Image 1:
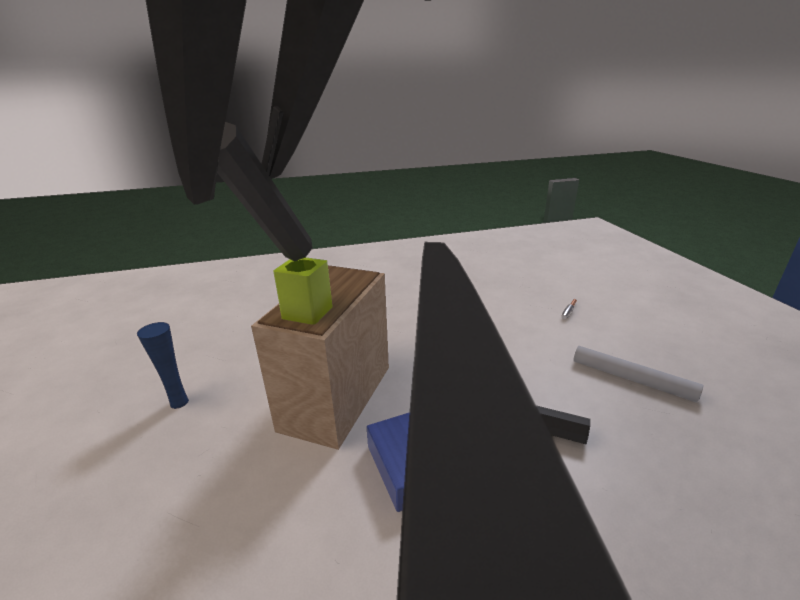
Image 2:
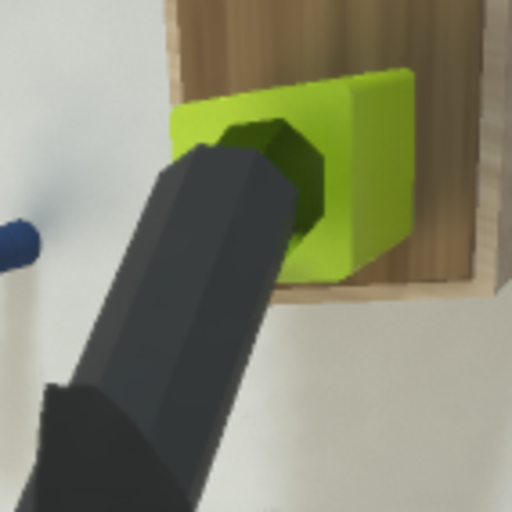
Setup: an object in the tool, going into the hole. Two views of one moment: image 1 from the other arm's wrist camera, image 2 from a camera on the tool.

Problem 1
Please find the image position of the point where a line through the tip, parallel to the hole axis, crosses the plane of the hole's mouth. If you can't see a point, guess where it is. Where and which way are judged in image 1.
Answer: (300, 265)
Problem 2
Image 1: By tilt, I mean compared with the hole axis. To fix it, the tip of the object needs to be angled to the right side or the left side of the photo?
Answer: It needs to be angled to the left side.
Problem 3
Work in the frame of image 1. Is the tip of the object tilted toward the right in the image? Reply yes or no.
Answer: yes
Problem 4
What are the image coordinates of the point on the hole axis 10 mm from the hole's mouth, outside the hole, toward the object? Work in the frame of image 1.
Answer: (298, 249)
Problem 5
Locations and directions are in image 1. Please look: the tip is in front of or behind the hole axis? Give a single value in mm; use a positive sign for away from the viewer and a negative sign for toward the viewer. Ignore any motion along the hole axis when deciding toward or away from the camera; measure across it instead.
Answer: 0.1
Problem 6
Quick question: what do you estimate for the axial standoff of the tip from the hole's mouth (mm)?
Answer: 10.8 mm
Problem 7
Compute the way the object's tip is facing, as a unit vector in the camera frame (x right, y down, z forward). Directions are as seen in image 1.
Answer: [0.20, 0.46, 0.87]
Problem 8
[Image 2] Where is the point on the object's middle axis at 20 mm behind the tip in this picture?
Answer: (178, 327)
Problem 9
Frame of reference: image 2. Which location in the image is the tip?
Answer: (226, 202)
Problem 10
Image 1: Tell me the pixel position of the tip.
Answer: (298, 248)
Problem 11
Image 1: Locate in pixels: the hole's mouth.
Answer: (300, 265)
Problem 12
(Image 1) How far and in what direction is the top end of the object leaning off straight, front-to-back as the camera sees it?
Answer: 30° toward the camera
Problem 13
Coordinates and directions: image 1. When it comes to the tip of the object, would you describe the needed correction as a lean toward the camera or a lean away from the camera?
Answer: Toward
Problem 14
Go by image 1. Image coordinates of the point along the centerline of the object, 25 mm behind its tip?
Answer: (278, 220)
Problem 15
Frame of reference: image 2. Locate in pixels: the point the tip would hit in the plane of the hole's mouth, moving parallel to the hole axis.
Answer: (258, 190)
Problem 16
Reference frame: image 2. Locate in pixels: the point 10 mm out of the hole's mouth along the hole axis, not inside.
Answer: (229, 202)
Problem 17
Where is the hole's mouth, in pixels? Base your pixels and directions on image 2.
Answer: (258, 191)
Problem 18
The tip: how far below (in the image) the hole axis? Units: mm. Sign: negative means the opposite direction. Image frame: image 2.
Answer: -0.1
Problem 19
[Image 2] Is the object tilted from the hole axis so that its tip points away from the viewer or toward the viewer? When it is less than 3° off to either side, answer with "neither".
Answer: toward
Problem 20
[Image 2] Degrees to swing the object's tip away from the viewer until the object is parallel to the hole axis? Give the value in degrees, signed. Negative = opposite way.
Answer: 9
